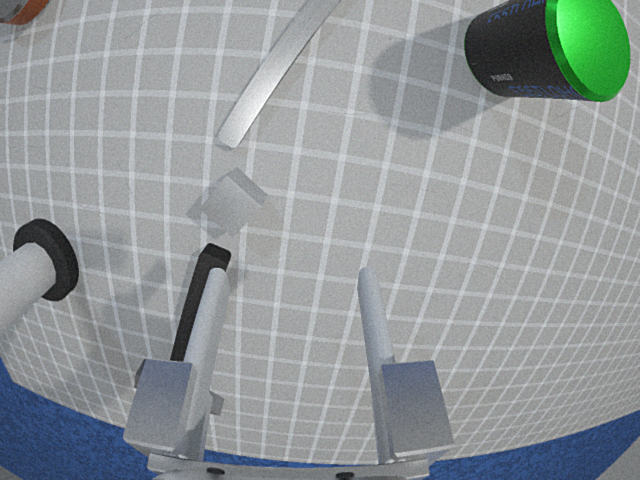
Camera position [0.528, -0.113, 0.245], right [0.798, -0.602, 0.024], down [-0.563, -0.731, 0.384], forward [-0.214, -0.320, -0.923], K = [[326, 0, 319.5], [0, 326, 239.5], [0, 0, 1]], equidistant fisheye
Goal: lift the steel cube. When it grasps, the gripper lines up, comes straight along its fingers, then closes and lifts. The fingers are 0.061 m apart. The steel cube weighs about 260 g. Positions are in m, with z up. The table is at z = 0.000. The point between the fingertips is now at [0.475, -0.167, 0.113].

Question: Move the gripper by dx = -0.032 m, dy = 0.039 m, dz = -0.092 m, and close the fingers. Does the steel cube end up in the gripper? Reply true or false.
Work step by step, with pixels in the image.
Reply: Open fingertips: [192, 204] and [272, 202]
Their height above the table: 0.021 m
Way in: clear.
The fingers overlap it by 0.014 m from their tips.
Width at the pads: 0.045 m
Once gripped, the pads press on it head-on.
Weight: about 260 g
Center of mass: [234, 201]
The pads can hold that.
Answer: true

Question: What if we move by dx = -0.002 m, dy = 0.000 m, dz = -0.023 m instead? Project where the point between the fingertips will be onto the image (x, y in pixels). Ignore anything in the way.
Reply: [291, 261]

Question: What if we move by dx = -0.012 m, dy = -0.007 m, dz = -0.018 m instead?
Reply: [284, 285]

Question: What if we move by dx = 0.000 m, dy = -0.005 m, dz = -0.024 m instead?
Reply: [300, 265]

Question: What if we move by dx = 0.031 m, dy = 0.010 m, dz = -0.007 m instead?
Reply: [332, 221]

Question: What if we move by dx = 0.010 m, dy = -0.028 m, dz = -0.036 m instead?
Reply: [338, 274]

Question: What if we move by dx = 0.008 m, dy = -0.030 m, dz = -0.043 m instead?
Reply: [337, 273]

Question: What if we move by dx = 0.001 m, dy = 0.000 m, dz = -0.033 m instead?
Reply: [296, 250]

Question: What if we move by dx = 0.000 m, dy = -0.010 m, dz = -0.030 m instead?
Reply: [306, 266]
